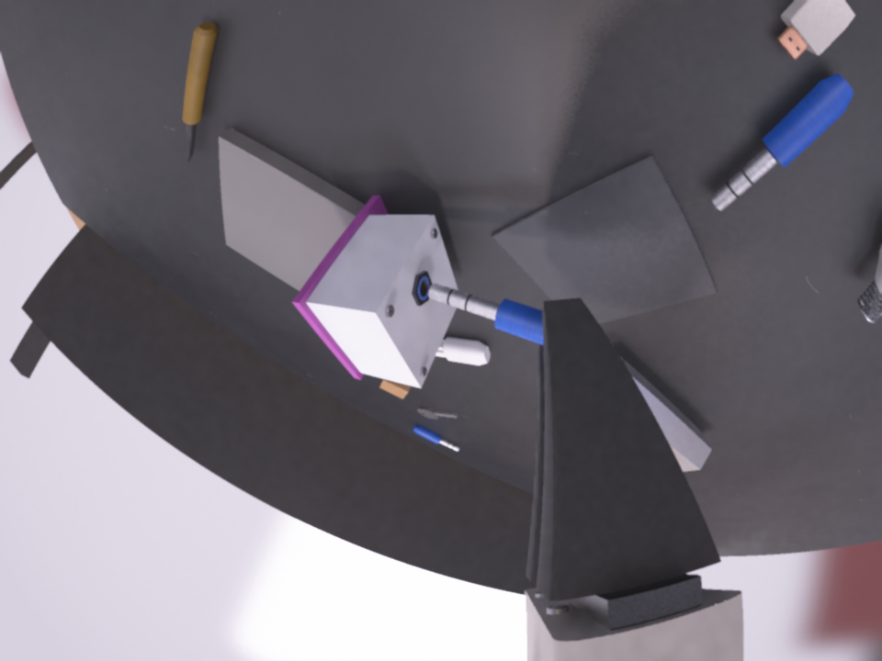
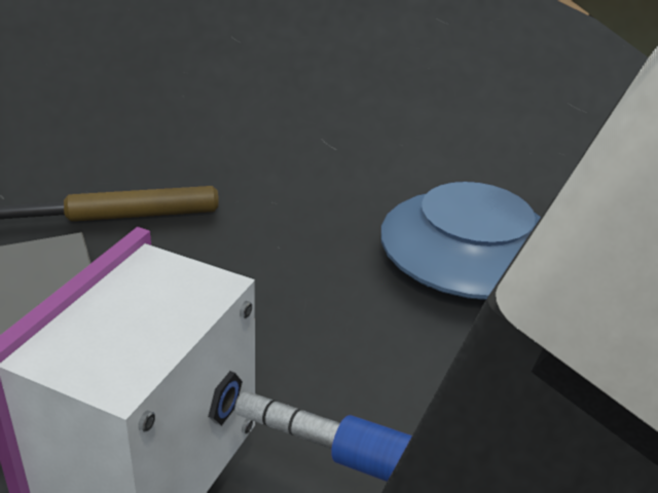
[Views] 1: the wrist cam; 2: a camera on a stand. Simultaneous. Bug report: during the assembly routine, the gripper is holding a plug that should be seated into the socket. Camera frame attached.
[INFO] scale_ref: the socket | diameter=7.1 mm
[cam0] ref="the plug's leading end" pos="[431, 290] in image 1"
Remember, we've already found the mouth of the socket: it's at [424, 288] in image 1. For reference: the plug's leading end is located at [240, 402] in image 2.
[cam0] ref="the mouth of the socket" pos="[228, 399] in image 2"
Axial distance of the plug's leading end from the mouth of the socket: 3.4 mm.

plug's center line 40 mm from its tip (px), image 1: [526, 322]
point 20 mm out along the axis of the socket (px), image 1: [471, 293]
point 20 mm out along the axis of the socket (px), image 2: [298, 427]
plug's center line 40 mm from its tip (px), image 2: [381, 452]
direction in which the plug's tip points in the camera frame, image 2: [-0.86, -0.19, 0.47]
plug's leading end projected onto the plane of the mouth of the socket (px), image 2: [228, 397]
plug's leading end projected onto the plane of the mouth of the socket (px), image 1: [423, 289]
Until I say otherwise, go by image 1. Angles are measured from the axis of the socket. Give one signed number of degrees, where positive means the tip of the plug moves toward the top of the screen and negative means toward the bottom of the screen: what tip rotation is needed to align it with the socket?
-10
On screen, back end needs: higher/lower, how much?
Higher, 10°
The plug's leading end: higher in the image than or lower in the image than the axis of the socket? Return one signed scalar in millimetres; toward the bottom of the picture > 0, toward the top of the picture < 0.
0.4
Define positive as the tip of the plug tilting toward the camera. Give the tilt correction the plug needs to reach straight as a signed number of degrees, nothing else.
2
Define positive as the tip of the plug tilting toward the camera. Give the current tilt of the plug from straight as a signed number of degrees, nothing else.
-2
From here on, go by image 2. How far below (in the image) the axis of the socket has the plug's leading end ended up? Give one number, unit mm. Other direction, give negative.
-0.4
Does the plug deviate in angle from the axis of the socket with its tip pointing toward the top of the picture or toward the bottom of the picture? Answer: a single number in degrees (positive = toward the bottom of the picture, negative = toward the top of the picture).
1
